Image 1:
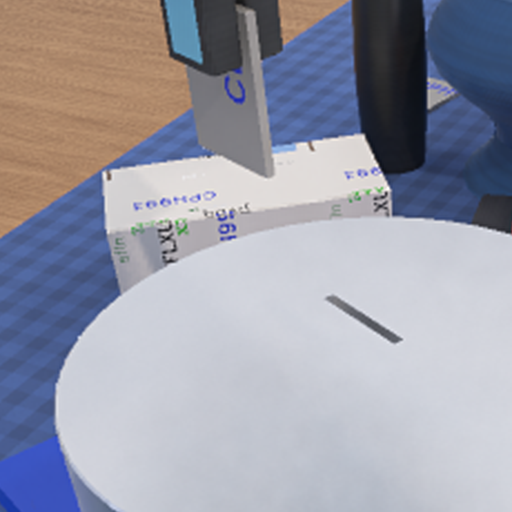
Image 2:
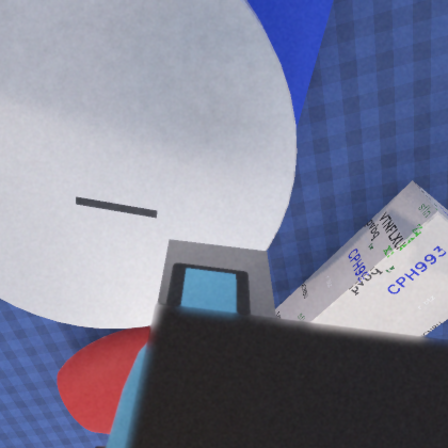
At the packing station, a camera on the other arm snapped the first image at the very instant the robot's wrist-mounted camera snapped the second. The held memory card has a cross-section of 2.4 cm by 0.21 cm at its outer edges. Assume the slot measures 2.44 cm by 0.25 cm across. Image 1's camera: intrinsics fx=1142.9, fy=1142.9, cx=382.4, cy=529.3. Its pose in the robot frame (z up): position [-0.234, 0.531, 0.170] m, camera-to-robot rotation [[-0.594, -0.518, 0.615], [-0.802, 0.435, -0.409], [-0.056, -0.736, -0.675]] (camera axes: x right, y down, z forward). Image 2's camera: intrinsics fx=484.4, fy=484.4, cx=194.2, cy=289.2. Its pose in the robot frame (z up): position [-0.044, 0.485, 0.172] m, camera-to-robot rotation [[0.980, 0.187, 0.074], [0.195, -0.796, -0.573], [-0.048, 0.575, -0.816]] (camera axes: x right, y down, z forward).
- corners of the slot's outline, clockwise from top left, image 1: (323, 298), (333, 294), (404, 339), (394, 344)
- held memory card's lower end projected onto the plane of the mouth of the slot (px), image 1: (254, 280)
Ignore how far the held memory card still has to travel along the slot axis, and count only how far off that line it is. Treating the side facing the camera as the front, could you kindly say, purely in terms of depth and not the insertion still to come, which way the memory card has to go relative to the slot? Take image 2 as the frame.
Toward the back
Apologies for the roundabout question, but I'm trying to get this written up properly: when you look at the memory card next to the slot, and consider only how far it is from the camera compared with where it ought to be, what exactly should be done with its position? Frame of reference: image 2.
Move it farther from the camera
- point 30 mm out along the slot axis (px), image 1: (352, 184)
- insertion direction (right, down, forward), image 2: [0.05, -0.58, 0.82]
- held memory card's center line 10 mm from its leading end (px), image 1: (229, 112)
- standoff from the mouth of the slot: 27.9 mm
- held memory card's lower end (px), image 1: (236, 160)
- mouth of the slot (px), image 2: (116, 207)
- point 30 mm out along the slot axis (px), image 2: (94, 260)
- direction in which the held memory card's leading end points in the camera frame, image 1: [0.06, 0.74, 0.67]
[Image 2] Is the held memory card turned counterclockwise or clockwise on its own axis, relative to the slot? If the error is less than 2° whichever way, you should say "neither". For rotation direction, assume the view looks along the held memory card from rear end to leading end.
counterclockwise
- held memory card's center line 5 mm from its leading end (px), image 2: (217, 259)
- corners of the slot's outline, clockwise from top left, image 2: (75, 196), (157, 210), (156, 218), (75, 204)
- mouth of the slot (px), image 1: (362, 318)
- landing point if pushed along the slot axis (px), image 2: (218, 200)
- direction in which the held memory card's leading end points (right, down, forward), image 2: [0.05, -0.58, 0.82]
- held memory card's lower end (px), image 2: (217, 248)
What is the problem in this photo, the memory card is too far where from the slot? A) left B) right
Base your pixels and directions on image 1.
A
